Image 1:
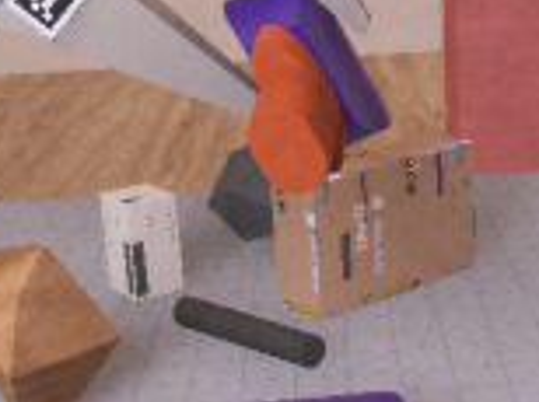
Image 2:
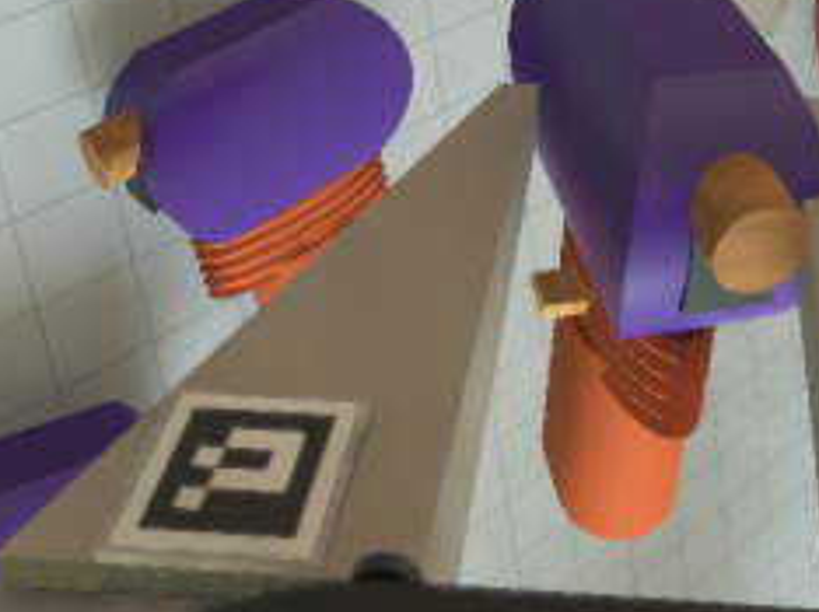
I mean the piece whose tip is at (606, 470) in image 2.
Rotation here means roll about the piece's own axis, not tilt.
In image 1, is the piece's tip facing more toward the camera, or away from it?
Toward

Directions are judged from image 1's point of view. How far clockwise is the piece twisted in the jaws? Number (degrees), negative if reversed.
21

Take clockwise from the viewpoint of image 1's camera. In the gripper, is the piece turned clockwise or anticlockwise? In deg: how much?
Clockwise, 21°
